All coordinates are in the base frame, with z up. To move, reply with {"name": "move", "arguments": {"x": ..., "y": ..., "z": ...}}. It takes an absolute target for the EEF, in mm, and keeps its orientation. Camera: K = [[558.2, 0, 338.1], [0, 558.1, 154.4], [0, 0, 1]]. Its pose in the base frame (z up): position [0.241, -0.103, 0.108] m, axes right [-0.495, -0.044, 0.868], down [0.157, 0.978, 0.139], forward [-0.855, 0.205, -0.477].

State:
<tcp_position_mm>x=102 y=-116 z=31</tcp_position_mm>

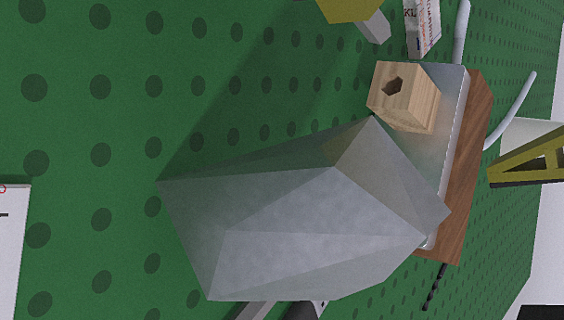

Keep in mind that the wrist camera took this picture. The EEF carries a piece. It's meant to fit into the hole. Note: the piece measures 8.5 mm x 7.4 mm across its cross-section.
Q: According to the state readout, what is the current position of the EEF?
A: x=102 y=-116 z=31
